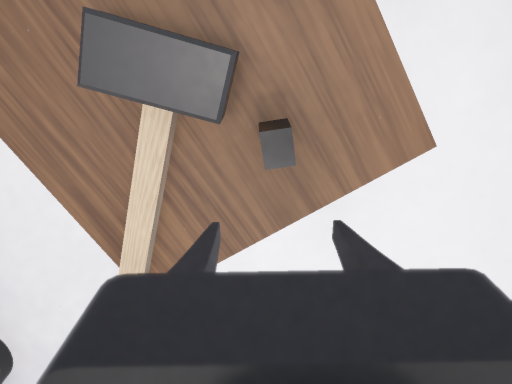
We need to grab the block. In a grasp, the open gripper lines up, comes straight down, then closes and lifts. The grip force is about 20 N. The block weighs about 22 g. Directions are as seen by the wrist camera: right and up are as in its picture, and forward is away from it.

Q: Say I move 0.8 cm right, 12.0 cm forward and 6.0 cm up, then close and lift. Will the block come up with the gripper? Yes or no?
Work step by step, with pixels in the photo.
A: Open fingertips: [245, 140] and [308, 138]
Their height above the table: 0.4 cm
Way in: clear.
The fingers overlap it by 3.2 cm from their tips.
Width at the pads: 2.5 cm
Once gripped, the pads press on it head-on.
Weight: about 22 g
Center of mass: [276, 143], 0.1 cm horizontally from the middle of where it's gripped
The pads can hold that.
Answer: Yes

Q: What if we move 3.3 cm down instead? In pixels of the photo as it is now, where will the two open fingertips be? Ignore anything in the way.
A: [220, 303] and [332, 301]

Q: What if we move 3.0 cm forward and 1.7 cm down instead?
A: [225, 255] and [320, 254]

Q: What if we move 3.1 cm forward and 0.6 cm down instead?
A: [226, 235] and [319, 233]

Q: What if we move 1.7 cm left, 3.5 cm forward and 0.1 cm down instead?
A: [196, 224] and [288, 223]
